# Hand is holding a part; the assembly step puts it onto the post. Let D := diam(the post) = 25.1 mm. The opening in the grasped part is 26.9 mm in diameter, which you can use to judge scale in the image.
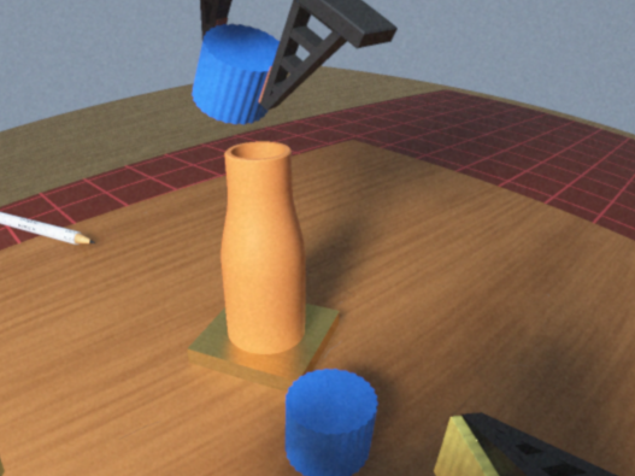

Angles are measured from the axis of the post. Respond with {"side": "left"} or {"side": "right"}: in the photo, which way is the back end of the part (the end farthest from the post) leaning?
{"side": "right"}
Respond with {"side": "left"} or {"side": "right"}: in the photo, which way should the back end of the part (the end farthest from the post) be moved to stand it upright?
{"side": "left"}
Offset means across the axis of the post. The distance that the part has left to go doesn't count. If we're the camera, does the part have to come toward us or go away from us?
toward us
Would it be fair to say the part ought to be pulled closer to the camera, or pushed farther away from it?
pulled
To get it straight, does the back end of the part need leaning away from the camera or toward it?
Away from the camera
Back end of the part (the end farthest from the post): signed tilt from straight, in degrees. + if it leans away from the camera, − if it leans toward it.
-28.9°
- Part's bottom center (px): (231, 97)
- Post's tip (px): (257, 150)
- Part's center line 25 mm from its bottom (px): (245, 47)
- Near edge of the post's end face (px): (259, 160)
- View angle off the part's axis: 51.8 degrees
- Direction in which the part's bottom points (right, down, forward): [-0.20, 0.49, 0.85]
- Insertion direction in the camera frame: [0.08, 0.85, 0.52]
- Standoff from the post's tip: 17.5 mm
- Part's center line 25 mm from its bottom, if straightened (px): (226, 36)
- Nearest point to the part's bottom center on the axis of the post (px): (255, 105)
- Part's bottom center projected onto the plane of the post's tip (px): (234, 139)
